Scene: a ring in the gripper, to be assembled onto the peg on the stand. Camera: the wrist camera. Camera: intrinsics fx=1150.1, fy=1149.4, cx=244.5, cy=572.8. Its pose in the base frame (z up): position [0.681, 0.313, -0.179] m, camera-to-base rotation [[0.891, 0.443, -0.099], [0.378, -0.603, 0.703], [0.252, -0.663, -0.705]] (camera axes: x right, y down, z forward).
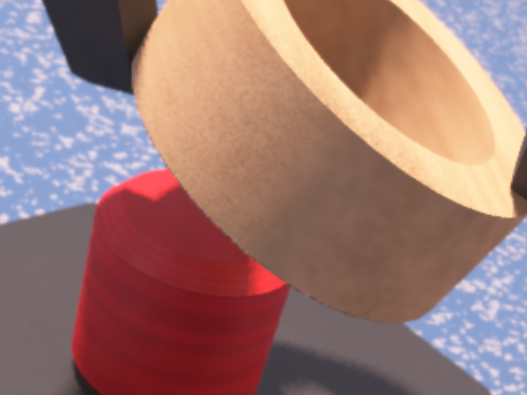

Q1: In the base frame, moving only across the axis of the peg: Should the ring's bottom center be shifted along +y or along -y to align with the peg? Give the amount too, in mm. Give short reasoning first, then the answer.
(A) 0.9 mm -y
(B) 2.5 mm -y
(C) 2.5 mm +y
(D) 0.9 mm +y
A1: Move right ≈ -6.6 mm, along [0.97, 0.26, 0.00]
Move farther from the camera ≈ 4.3 mm, along [-0.26, 0.97, 0.00]
y: -6.6 × 0.26 + 4.3 × 0.97 = 2.5 mm
Final answer: C

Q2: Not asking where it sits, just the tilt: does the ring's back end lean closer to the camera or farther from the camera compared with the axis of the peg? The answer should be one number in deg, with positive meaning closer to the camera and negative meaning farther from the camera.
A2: 1

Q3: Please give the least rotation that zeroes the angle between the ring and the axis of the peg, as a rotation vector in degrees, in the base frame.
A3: [4, -20, 0]

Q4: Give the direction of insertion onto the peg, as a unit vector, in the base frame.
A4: [0.00, 0.00, -1.00]

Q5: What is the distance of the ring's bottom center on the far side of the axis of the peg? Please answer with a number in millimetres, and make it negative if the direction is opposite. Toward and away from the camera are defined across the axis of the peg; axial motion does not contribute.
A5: -4.3

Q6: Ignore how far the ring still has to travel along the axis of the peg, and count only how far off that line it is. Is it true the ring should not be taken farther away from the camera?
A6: No

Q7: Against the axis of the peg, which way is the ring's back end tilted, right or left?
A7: right

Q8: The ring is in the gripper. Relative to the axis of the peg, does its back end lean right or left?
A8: right

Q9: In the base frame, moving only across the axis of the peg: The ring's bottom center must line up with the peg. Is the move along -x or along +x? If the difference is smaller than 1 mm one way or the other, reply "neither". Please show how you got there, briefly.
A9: Move right ≈ -6.6 mm, along [0.97, 0.26, 0.00]
Move farther from the camera ≈ 4.3 mm, along [-0.26, 0.97, 0.00]
x: -6.6 × 0.97 + 4.3 × -0.26 = -7.5 mm
Final answer: -x

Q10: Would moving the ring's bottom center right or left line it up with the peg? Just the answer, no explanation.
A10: left

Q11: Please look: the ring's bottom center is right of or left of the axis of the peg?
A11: right

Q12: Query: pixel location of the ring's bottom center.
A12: (295, 175)

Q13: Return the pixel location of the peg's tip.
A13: (203, 214)

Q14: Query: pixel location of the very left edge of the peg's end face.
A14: (123, 189)

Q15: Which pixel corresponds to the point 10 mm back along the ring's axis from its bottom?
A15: (373, 79)

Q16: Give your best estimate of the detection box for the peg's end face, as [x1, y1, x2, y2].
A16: [122, 169, 283, 262]

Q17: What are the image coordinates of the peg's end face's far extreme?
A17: (216, 176)

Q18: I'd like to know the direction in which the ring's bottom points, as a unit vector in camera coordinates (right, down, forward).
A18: [-0.57, 0.51, 0.64]

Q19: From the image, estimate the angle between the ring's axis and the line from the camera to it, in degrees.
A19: 66 deg

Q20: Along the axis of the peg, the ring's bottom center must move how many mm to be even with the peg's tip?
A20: 8.2 mm

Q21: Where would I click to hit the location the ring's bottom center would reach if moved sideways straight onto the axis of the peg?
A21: (225, 128)

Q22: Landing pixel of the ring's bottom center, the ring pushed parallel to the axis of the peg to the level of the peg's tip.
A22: (268, 260)

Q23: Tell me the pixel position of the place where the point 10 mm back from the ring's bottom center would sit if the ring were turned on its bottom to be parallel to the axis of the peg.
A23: (332, 55)

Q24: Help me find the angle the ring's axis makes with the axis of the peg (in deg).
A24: 21 deg
